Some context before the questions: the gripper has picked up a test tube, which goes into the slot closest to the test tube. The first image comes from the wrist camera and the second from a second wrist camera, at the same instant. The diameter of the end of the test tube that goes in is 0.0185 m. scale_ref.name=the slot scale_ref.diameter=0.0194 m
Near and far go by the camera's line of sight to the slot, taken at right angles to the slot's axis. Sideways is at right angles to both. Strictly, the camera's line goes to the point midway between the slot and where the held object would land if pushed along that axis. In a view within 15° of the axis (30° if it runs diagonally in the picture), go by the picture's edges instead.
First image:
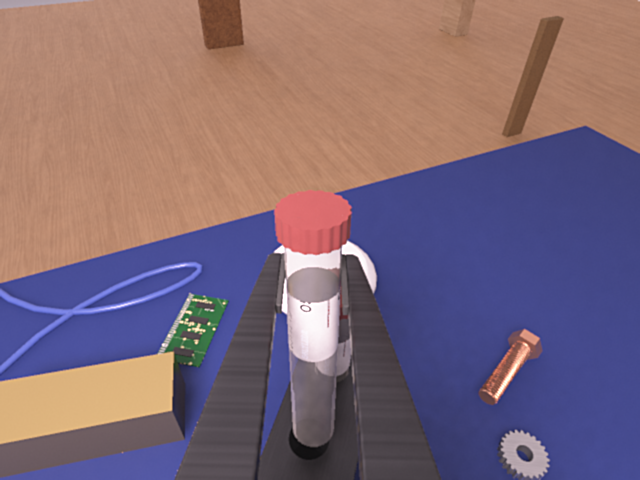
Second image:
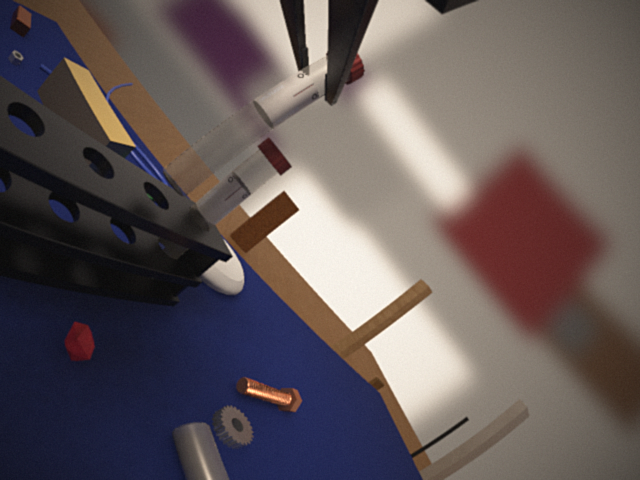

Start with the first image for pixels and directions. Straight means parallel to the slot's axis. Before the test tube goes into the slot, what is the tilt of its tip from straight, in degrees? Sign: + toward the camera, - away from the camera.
+7°
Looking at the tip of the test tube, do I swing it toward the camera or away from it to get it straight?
Away
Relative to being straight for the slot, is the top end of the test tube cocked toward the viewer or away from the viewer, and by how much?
Away from the viewer, 7°
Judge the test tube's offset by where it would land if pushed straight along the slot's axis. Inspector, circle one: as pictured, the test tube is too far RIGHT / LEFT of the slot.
Right
